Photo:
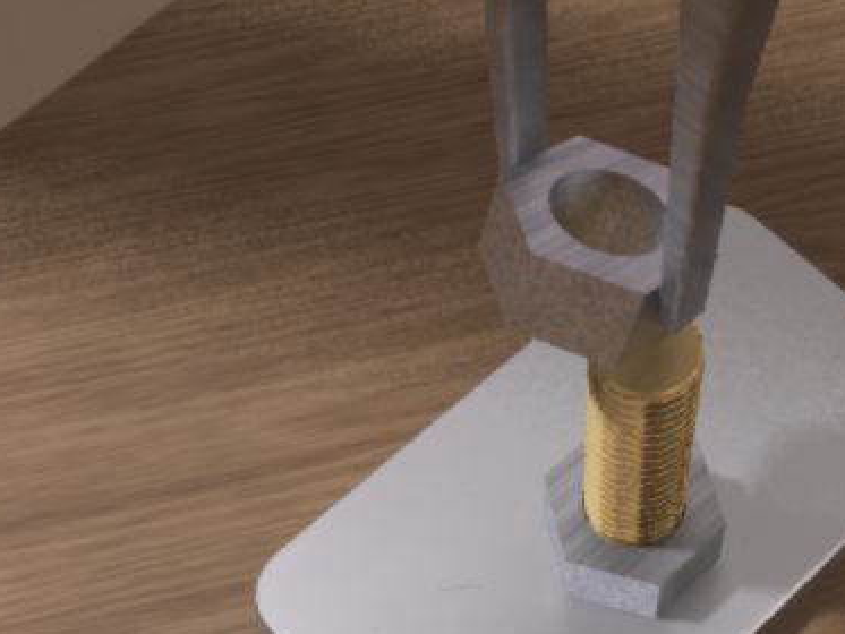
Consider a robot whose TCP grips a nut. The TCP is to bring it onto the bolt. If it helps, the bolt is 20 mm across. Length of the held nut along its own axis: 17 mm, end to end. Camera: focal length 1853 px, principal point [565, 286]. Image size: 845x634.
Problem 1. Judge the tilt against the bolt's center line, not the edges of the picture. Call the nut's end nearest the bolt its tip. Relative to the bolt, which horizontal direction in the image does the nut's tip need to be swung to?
Right
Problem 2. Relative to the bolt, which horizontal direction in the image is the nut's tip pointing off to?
Left
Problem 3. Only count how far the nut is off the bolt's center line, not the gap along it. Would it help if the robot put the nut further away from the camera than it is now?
No
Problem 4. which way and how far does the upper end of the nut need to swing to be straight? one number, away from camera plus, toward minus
-16°
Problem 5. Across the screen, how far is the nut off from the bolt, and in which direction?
11 mm to the left
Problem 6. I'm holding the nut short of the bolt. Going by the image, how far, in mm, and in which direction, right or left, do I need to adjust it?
11 mm, right
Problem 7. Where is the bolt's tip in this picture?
[647, 346]
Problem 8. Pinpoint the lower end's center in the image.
[582, 286]
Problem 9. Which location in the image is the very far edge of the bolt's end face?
[649, 299]
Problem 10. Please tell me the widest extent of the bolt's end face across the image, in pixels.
108 px
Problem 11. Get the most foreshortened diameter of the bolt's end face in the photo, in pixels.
93 px
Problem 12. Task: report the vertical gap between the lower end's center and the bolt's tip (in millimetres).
9 mm
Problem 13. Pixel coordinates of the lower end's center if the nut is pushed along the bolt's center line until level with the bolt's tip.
[581, 316]
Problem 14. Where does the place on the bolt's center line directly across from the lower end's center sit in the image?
[649, 317]
